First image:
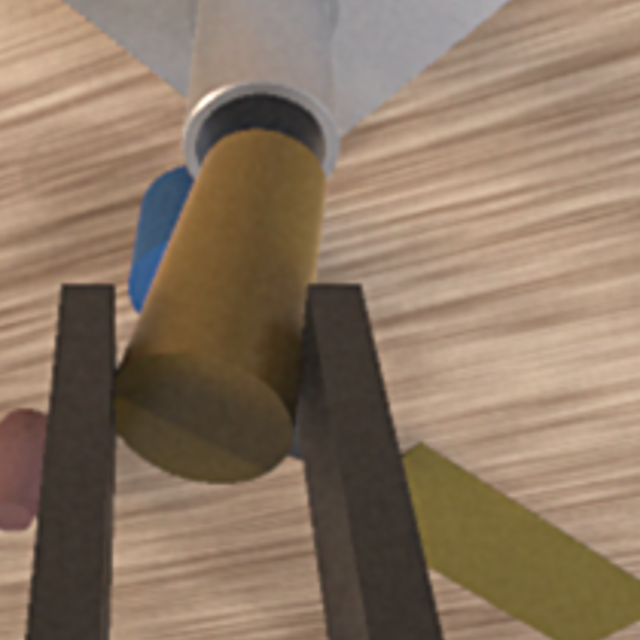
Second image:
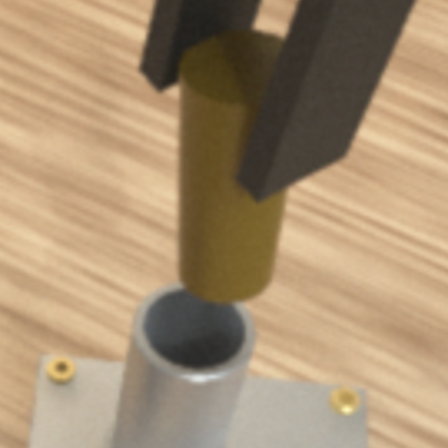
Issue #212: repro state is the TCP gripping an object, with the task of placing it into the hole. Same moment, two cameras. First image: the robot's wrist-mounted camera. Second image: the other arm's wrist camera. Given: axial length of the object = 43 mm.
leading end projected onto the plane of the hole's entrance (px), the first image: (264, 125)
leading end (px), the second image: (225, 270)
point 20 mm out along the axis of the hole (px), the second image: (211, 257)
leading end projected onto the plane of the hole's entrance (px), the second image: (212, 319)
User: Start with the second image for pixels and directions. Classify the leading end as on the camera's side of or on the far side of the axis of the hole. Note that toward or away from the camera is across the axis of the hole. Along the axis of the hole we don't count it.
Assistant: far side
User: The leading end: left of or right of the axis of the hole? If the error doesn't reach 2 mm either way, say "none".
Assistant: right
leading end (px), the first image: (263, 183)
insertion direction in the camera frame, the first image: [0.09, -0.59, 0.80]
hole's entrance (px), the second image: (194, 328)
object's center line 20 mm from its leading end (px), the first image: (237, 279)
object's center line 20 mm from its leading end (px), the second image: (233, 182)
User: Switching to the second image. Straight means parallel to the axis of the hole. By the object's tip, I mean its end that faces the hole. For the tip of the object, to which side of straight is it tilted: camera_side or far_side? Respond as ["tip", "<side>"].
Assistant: ["tip", "camera_side"]
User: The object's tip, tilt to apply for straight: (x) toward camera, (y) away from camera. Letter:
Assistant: y
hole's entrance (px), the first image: (260, 149)
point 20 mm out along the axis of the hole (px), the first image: (258, 234)
